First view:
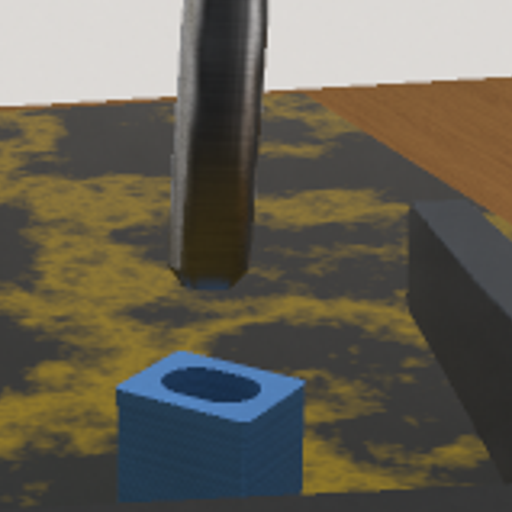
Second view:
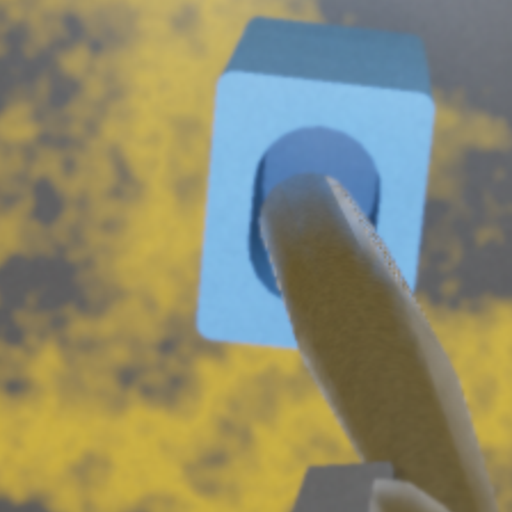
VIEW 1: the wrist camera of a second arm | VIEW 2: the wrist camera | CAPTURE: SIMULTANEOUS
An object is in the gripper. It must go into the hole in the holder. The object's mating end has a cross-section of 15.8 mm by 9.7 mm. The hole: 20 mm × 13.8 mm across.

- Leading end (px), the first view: (206, 285)
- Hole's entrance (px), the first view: (210, 384)
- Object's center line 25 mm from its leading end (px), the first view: (215, 154)
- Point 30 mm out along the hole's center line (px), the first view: (212, 234)
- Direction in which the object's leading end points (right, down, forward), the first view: [-0.05, 0.97, 0.23]
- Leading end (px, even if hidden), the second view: (323, 237)
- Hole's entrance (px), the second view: (314, 218)
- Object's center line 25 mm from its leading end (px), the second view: (348, 295)
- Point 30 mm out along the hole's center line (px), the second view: (305, 277)
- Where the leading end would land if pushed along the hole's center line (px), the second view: (327, 202)
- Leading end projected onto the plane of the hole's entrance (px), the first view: (206, 380)
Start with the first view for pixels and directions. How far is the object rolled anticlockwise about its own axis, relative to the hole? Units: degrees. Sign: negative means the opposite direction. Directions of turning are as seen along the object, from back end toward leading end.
41.4
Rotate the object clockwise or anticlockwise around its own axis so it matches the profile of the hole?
Clockwise
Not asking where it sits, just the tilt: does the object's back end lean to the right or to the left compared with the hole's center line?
Right
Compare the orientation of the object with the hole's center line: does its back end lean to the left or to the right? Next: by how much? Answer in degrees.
3.3° right
